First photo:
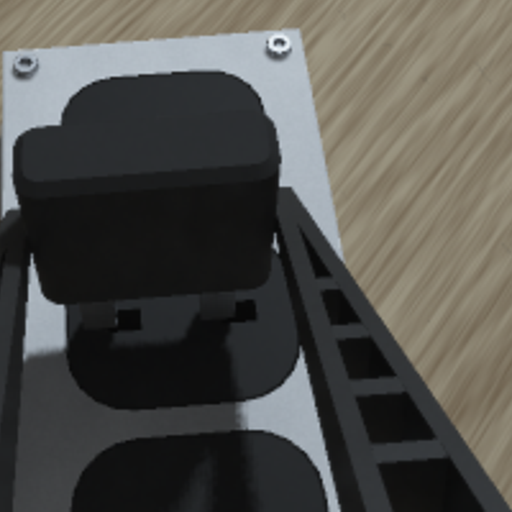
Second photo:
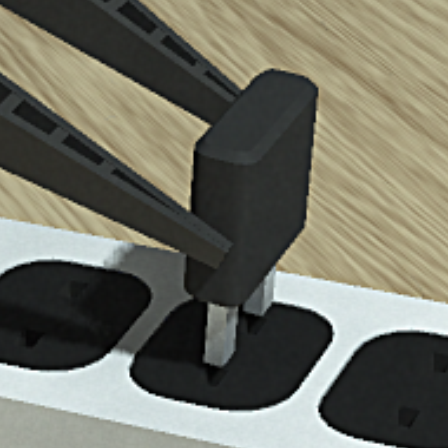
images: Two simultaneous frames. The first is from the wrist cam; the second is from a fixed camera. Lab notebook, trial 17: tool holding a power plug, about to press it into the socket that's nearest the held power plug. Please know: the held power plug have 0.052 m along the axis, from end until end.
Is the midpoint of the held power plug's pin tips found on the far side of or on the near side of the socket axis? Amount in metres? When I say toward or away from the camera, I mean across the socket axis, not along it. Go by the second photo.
far side, 0.0040 m
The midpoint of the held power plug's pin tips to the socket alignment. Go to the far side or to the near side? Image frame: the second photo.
near side
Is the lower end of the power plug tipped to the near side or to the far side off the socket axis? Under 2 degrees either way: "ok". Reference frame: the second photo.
ok
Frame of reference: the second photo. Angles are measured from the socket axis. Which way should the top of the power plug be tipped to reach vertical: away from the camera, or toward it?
away
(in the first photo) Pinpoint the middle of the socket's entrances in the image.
(180, 316)
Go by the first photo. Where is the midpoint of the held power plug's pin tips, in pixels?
(158, 315)
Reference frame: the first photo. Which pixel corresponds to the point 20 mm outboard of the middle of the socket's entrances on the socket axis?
(179, 268)
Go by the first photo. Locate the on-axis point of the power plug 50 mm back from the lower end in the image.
(145, 153)
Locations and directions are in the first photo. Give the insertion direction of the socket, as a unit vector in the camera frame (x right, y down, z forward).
[0.04, 0.53, 0.85]
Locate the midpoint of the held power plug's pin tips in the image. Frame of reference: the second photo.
(238, 333)
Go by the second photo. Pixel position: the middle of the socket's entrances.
(232, 350)
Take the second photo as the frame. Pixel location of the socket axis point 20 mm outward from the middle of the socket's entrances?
(231, 264)
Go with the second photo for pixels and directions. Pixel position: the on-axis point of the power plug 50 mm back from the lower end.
(257, 118)
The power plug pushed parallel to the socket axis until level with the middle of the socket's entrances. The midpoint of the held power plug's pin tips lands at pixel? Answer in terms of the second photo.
(238, 340)
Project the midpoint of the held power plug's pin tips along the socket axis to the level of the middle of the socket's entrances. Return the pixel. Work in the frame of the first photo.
(158, 318)
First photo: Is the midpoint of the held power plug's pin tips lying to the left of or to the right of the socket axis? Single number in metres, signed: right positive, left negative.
-0.0042
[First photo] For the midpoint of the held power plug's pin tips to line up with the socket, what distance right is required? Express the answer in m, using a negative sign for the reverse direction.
0.0042
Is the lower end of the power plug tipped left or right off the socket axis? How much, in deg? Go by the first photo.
0 degrees
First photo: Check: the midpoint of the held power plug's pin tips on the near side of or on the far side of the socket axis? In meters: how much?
near side, 0.0004 m
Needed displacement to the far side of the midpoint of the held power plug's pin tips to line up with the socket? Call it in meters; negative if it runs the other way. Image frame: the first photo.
0.0004
